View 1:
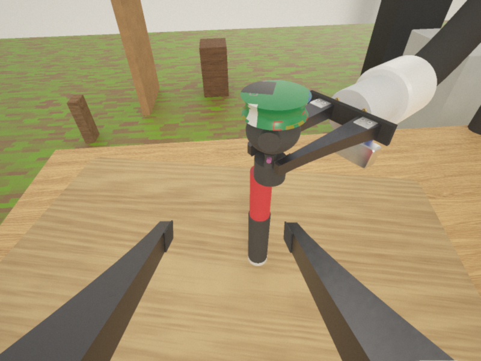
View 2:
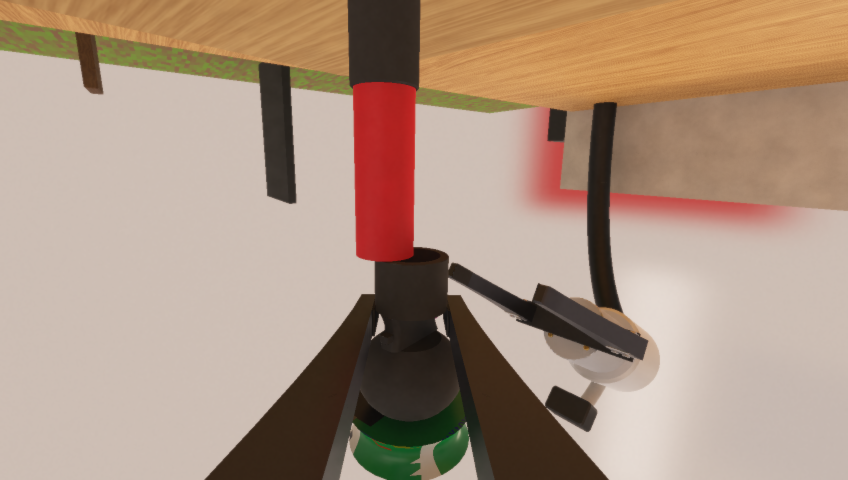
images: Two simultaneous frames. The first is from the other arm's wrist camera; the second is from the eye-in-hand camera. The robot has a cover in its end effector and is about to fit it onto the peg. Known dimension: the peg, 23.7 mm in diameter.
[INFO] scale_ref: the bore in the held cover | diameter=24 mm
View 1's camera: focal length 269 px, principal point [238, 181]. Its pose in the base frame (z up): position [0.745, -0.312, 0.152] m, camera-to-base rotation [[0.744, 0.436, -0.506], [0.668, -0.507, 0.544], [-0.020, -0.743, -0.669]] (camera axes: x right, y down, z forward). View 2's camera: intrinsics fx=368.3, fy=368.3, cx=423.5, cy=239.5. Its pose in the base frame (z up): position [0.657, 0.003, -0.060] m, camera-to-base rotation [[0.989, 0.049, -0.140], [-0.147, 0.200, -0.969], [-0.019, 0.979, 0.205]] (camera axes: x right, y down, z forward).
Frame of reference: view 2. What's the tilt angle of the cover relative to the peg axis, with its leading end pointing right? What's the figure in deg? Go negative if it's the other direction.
0

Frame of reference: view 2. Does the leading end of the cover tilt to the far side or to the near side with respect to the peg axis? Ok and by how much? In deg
0°

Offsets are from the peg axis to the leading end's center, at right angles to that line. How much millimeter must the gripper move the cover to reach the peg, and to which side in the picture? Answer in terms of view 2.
11.1 mm to the left

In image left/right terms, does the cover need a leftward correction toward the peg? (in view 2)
Yes
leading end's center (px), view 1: [269, 176]
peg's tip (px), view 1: [261, 171]
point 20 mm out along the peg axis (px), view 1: [262, 155]
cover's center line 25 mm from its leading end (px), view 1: [270, 156]
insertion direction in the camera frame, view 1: [0.02, 0.74, 0.67]
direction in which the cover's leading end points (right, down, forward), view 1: [0.02, 0.74, 0.67]
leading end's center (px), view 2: [411, 254]
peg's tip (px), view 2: [385, 254]
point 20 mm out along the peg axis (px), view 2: [385, 299]
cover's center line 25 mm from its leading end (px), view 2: [411, 311]
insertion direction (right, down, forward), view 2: [0.02, -0.98, -0.21]
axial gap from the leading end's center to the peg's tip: 0.1 mm
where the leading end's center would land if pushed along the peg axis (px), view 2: [411, 254]
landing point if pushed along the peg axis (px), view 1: [269, 176]

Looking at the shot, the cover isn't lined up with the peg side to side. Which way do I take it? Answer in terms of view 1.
Left
